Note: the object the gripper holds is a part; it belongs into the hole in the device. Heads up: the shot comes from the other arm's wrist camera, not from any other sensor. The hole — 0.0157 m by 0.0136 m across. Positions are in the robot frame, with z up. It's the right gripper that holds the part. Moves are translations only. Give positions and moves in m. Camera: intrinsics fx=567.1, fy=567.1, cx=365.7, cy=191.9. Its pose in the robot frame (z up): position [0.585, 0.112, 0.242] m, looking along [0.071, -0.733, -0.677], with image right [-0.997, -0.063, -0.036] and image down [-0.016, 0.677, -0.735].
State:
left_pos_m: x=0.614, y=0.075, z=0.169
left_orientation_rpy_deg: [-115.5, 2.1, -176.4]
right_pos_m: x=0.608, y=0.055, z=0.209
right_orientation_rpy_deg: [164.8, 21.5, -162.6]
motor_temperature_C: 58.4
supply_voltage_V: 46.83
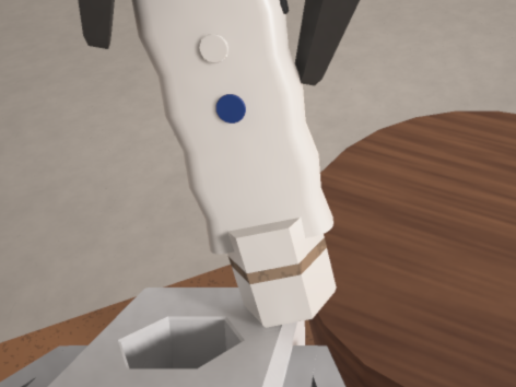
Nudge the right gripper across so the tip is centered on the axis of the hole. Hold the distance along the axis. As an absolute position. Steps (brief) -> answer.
Now at x=0.608, y=0.055, z=0.209
Move by x=0.012, y=0.009, z=0.005
x: 0.608 + 0.012 = 0.620
y: 0.055 + 0.009 = 0.064
z: 0.209 + 0.005 = 0.214
Answer: x=0.620, y=0.064, z=0.214

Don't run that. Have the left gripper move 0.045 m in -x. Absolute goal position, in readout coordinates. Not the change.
x=0.569, y=0.075, z=0.169
